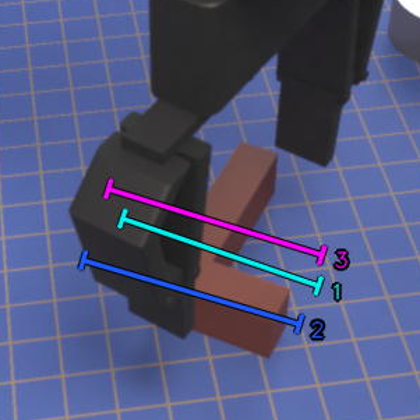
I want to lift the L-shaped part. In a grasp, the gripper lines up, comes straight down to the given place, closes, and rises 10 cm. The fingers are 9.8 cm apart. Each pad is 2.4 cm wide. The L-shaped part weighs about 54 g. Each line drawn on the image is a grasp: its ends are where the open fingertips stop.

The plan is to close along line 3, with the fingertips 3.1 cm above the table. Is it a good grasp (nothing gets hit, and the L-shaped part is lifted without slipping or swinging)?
No
